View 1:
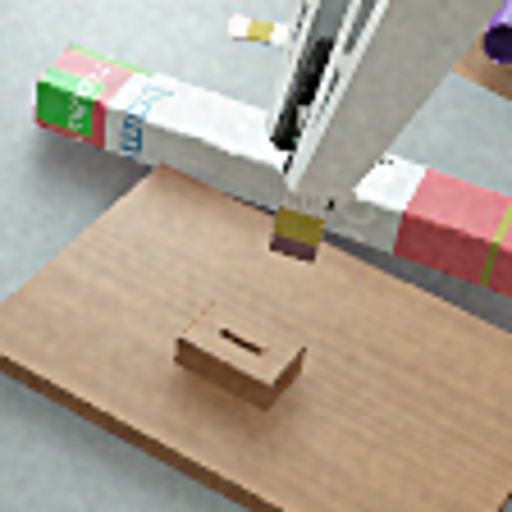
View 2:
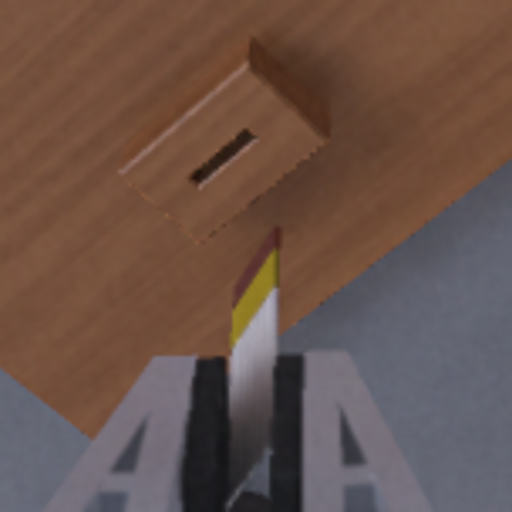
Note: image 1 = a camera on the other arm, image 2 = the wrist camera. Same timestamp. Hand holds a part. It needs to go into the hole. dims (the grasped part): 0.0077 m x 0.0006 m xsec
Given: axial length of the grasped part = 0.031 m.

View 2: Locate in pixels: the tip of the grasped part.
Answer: (257, 257)
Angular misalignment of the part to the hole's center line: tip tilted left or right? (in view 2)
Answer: left
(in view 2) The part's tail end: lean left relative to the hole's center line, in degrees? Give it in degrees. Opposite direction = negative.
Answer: -2
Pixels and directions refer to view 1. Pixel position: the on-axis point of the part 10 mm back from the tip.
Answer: (301, 212)
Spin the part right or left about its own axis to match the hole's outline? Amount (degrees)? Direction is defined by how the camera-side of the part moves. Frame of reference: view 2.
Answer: right, 16°
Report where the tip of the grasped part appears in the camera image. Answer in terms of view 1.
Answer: (291, 256)
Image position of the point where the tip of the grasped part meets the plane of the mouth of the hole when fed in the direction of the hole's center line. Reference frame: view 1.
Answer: (272, 361)
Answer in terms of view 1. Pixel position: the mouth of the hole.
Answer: (242, 342)
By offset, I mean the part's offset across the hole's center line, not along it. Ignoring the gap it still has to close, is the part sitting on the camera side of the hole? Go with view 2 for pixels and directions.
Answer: Yes
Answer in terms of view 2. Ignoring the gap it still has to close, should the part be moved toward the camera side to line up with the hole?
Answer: No
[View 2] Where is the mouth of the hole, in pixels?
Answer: (222, 158)
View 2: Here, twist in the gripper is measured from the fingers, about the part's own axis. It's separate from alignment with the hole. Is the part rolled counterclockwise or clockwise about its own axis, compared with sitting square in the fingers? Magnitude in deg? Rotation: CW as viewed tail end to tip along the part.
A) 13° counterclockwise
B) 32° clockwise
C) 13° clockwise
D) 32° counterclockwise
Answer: B
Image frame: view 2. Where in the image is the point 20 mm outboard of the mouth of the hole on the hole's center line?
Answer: (205, 264)
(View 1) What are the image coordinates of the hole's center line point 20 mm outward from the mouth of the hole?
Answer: (255, 259)
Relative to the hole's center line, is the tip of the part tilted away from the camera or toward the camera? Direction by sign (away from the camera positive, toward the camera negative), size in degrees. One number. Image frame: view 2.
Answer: +1
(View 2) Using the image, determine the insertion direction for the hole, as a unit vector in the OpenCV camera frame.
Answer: [0.02, -0.55, 0.84]
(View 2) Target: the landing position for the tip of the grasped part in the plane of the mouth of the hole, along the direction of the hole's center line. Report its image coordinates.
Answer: (272, 124)
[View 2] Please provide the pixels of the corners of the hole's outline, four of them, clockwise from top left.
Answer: (189, 177), (246, 130), (256, 138), (199, 186)
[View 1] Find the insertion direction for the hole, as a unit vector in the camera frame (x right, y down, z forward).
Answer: [-0.11, 0.69, 0.71]
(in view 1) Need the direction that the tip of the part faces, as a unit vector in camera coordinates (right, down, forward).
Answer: [-0.14, 0.66, 0.74]
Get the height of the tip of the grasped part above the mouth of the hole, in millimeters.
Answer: 25.0 mm
